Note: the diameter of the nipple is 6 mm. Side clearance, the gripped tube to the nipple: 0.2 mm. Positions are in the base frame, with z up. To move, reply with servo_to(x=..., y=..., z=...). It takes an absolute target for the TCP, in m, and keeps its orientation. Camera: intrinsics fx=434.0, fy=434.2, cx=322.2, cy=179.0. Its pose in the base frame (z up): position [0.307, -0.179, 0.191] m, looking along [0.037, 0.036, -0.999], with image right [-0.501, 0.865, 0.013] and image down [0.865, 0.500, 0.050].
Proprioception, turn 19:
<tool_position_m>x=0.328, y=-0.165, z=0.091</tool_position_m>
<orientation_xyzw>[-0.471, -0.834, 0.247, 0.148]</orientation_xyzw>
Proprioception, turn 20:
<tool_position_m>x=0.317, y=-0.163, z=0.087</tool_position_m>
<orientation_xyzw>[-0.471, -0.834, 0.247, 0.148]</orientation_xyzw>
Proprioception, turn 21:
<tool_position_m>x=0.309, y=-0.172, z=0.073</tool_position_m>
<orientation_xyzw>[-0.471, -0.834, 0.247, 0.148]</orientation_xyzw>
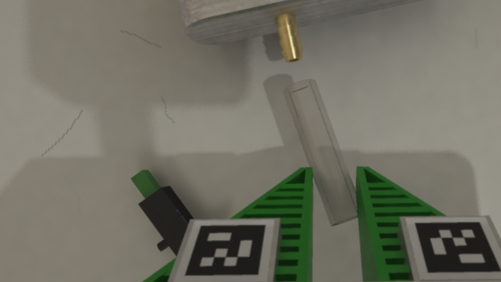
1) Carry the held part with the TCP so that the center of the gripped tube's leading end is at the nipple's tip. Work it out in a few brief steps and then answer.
Now at x=0.309, y=-0.172, z=0.073
Move by x=-0.006, y=-0.005, z=-0.004
x: 0.309 - 0.006 = 0.303
y: -0.172 - 0.005 = -0.177
z: 0.073 - 0.004 = 0.069
=> servo_to(x=0.303, y=-0.177, z=0.069)
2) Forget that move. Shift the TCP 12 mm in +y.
servo_to(x=0.309, y=-0.160, z=0.073)
